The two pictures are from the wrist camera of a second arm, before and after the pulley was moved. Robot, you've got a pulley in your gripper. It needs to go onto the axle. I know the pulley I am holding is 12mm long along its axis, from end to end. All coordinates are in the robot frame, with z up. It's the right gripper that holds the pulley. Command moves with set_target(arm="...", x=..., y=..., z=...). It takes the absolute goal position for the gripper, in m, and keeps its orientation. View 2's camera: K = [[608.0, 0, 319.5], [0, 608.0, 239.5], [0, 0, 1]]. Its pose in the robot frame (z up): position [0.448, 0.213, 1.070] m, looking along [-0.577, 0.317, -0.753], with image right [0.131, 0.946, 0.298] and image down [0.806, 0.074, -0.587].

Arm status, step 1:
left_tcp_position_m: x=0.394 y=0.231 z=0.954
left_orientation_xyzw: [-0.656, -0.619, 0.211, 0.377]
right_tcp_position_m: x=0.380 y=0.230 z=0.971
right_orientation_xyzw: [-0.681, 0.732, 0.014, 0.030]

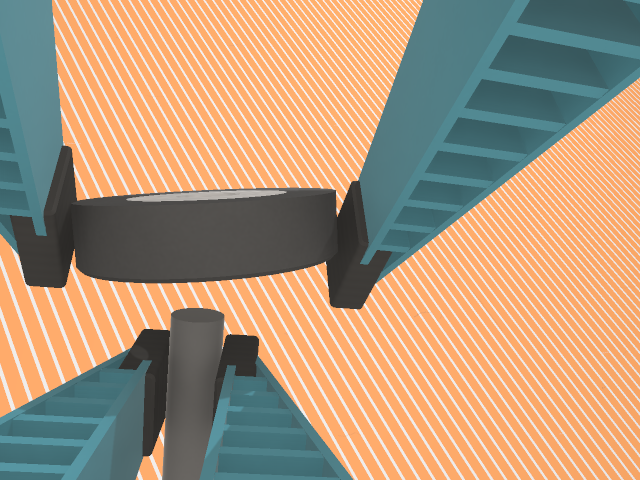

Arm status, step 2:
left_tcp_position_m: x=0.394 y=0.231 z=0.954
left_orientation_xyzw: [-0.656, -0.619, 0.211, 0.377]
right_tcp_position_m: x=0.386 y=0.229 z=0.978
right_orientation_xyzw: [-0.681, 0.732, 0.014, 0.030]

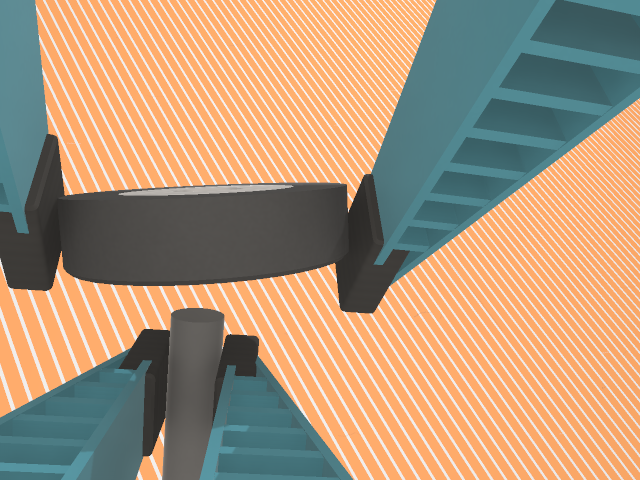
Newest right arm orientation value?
[-0.681, 0.732, 0.014, 0.030]
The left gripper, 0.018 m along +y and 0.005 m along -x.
set_target(arm="left", x=0.389, y=0.249, z=0.954)
